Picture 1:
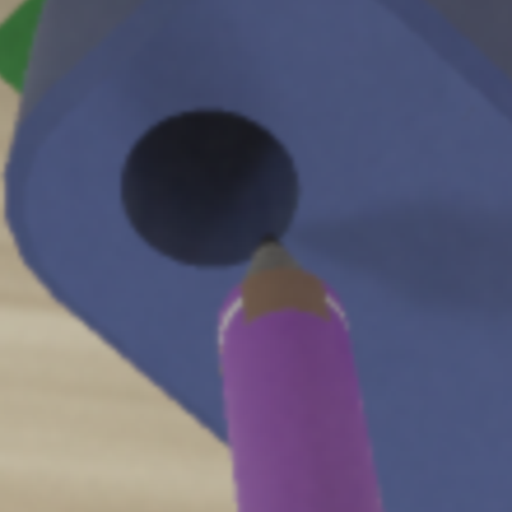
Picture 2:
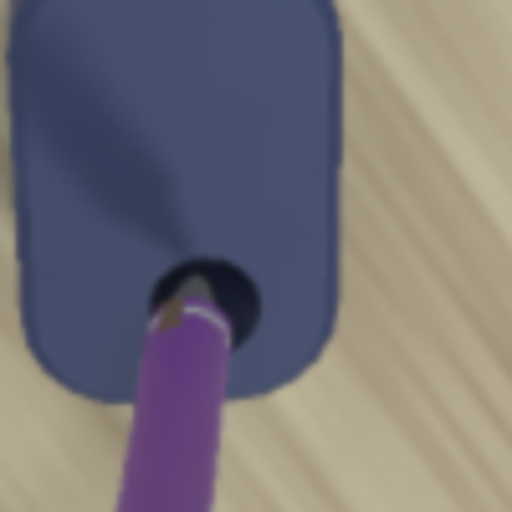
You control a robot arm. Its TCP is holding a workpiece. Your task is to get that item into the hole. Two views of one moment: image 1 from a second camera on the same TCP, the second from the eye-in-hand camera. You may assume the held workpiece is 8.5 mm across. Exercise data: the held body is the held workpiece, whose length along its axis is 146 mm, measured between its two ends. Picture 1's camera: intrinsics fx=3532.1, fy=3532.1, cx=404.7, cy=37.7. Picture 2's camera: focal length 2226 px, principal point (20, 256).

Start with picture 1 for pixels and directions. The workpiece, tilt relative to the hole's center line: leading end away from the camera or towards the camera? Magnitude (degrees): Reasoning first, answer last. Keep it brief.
Leading end at (268, 239)
30 mm back along its center line: (297, 430)
If it were straight, that would be at (251, 468)
The difference has a component of 39.8 px towards the camera
At about 13.75 px/mm, that's 39.8 / 13.75 = 2.9 mm
Its rear end leans asin(2.9 / 30) = 6° that way, so its leading end points away from the camera
Answer: away, 6°

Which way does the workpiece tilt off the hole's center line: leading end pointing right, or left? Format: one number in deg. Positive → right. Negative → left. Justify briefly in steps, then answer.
Leading end at (268, 239)
30 mm back along its center line: (297, 430)
If it were straight, that would be at (251, 468)
The difference has a component of 42.3 px right
At about 16.08 px/mm, that's 42.3 / 16.08 = 2.6 mm
Its rear end leans asin(2.6 / 30) = 5° that way, so its leading end points left
Answer: -5

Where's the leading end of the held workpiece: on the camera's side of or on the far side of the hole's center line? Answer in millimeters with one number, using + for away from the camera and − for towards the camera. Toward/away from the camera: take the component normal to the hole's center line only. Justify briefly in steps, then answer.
Picture 1: leading end at (268, 239), hole at (209, 189)
Picture 2: leading end at (198, 273), hole at (204, 308)
Let g be the gap along the axis, d the offset away from picture 1's camera, and s the offset to the right in picture 1
s ≈ 4.4 mm
In picture 1 it looks 3.0 mm out along the axis: 0.47 g + 0.88 d - 0.02 s = 3.0
In picture 2 it looks -3.9 mm out along the axis: 0.45 g - 0.47 d - 0.76 s = -3.9
Solving: g = 1.6 mm, d = 2.7 mm
Answer: 2.7
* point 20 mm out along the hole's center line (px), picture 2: (219, 396)
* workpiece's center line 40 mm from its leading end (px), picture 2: (171, 458)
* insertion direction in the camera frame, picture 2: [0.00, -0.43, 0.91]
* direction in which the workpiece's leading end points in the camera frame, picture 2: [0.13, -0.42, 0.90]
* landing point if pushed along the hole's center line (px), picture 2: (197, 267)
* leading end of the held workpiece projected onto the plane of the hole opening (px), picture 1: (269, 228)

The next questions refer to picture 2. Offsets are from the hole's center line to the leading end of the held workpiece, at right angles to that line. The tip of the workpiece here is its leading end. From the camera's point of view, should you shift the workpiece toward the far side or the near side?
The far side

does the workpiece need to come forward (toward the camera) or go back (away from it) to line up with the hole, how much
back, 5.2 mm
